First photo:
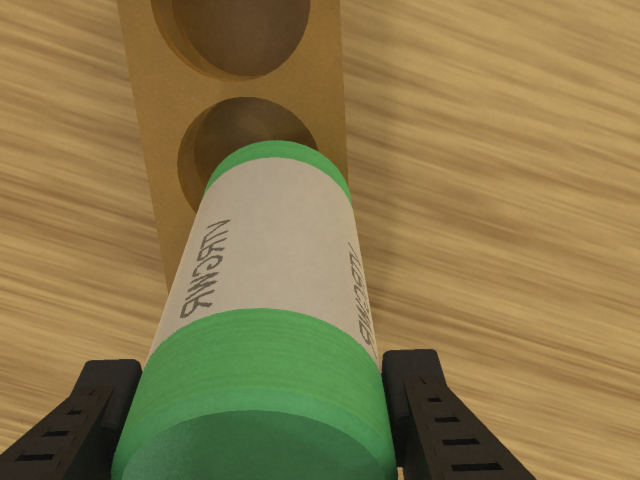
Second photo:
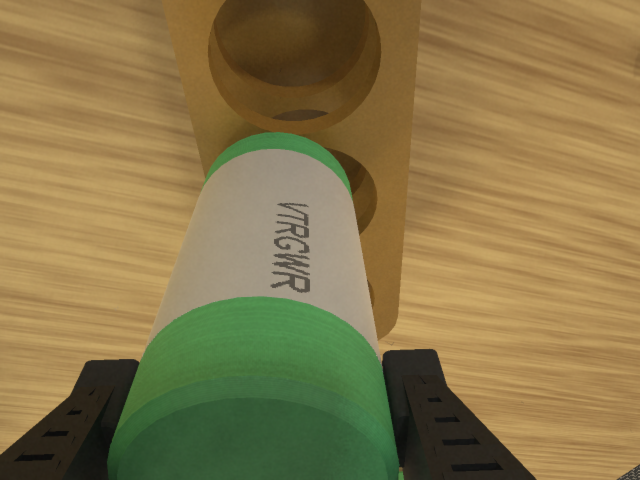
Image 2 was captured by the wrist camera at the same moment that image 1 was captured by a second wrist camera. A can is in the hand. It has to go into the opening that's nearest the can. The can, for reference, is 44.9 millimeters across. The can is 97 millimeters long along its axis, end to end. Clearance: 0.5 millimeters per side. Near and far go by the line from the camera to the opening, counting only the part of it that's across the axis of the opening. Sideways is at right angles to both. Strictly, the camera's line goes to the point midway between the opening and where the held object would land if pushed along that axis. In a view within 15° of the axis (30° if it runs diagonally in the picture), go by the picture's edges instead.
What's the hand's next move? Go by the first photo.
Swing the can's back end 8 degrees left and 9 degrees towards the camera, pivoting on its leading end. Shift the can 13 mm left and 4 mm towards the camera. Then guide it straight in.
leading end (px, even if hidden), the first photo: (278, 207)
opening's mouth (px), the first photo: (249, 171)
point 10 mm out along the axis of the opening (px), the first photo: (244, 178)
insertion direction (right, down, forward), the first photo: [0.02, -0.34, 0.94]
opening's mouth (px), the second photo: (308, 205)
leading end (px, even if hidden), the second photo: (278, 200)
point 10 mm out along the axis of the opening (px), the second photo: (310, 225)
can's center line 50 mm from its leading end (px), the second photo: (269, 301)
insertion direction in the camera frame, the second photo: [-0.08, -0.68, 0.73]
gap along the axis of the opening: 8 mm
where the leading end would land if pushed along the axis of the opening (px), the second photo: (277, 184)
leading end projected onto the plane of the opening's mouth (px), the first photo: (280, 199)
